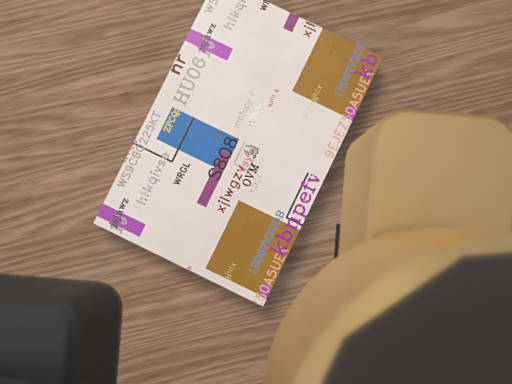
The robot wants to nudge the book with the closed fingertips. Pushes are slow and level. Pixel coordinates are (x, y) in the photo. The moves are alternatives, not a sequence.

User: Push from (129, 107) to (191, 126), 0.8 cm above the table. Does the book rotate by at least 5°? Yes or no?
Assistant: No

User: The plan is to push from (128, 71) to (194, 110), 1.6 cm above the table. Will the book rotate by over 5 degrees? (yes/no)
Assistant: no

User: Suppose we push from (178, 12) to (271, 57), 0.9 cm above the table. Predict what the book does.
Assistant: It slides, and turns clockwise by about 25° (seen from above).

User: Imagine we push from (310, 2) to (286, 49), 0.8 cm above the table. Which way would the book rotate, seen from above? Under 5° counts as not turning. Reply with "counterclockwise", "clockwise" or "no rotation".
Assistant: no rotation

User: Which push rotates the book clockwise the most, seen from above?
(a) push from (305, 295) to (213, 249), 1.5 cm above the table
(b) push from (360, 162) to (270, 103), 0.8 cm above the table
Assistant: (a)
